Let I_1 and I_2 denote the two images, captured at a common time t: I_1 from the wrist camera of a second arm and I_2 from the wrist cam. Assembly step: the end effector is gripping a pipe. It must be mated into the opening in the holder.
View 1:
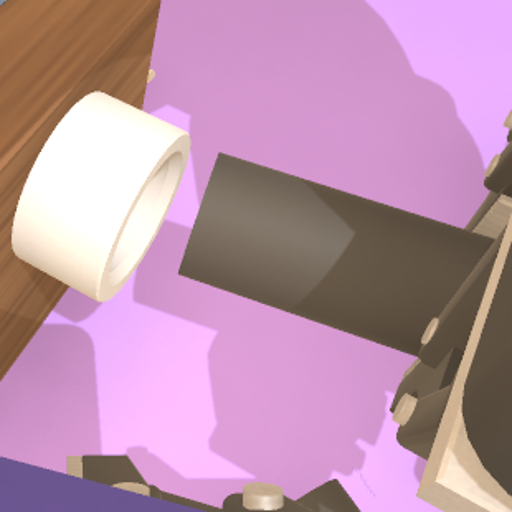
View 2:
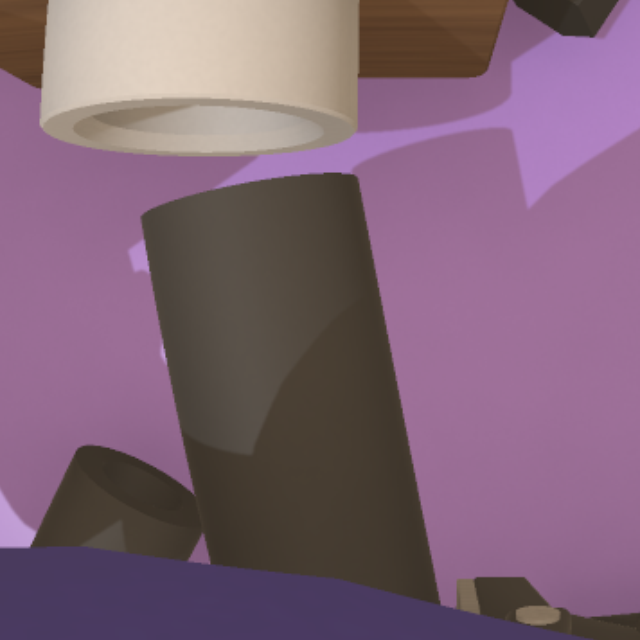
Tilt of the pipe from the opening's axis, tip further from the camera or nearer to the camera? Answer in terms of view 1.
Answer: nearer
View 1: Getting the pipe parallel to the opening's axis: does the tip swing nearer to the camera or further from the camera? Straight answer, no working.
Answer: further
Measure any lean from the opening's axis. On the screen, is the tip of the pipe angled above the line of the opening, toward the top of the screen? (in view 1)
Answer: No
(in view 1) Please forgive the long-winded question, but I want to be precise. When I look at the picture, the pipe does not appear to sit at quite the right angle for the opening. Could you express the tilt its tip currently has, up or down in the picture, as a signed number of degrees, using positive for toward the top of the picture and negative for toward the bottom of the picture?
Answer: -8°
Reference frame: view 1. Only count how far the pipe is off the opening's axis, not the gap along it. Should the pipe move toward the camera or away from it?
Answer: toward
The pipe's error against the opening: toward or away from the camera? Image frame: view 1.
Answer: Away
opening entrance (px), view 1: (146, 219)
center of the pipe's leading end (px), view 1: (198, 213)
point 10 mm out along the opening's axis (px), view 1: (193, 243)
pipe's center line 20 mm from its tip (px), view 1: (301, 247)
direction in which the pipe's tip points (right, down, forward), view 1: [-0.93, -0.32, 0.17]
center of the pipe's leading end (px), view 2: (249, 199)
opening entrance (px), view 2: (198, 132)
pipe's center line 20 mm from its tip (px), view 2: (282, 376)
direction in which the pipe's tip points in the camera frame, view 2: [-0.19, -0.98, -0.01]
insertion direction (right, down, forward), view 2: [0.00, -1.00, 0.00]
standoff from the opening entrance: 7.9 mm
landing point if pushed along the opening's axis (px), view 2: (250, 129)
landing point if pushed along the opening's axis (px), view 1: (162, 195)
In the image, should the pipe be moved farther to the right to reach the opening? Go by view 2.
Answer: No
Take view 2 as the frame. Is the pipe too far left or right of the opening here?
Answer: right
